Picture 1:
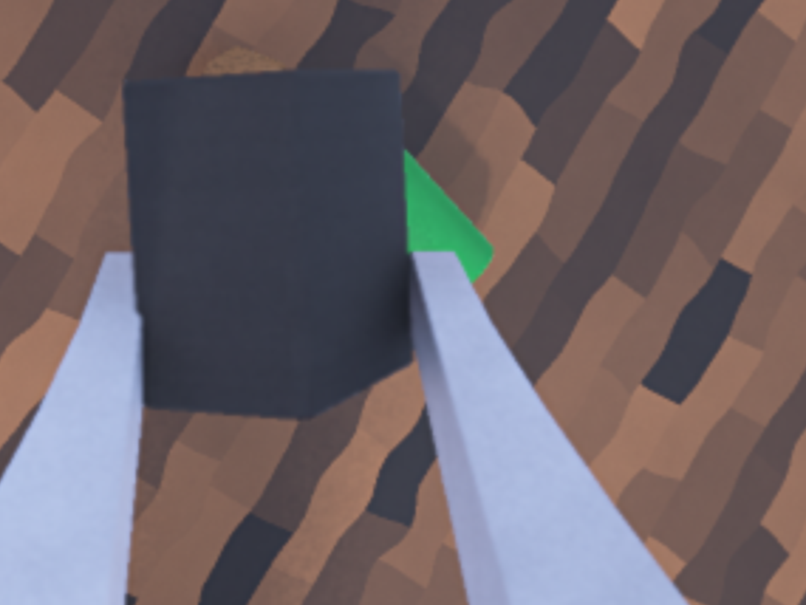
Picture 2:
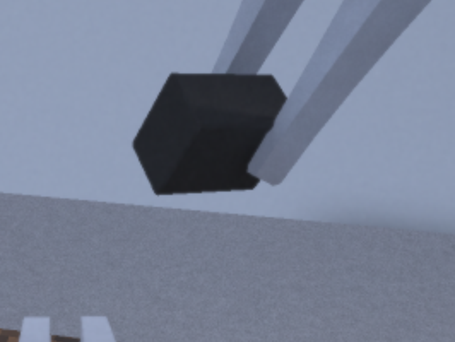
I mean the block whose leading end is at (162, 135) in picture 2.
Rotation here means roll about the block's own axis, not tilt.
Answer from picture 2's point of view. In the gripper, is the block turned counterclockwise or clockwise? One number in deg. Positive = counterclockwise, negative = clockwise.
-30

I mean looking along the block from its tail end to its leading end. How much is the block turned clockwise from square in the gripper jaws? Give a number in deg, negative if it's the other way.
-30

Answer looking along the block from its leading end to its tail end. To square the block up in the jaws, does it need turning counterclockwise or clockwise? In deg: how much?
30 degrees counterclockwise
